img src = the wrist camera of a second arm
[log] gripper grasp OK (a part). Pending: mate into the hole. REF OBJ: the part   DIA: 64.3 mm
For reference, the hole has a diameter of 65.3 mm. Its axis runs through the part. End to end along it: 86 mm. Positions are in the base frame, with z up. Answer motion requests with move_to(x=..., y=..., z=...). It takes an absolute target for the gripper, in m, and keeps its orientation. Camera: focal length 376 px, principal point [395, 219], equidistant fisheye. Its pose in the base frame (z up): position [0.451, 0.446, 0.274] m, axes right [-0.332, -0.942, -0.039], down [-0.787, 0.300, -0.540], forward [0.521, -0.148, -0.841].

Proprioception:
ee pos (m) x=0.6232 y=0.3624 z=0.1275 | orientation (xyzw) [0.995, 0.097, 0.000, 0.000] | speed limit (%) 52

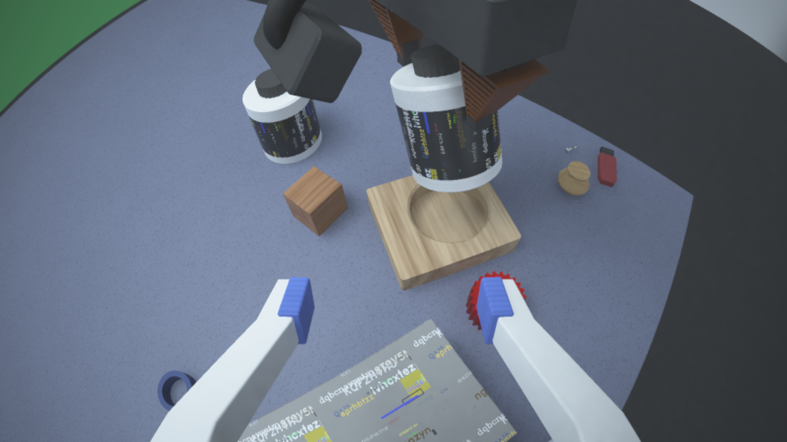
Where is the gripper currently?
x=0.6232 y=0.3624 z=0.1275
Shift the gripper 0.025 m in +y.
move_to(x=0.6232, y=0.3874, z=0.1275)
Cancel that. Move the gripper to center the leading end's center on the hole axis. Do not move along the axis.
move_to(x=0.6239, y=0.3641, z=0.1275)
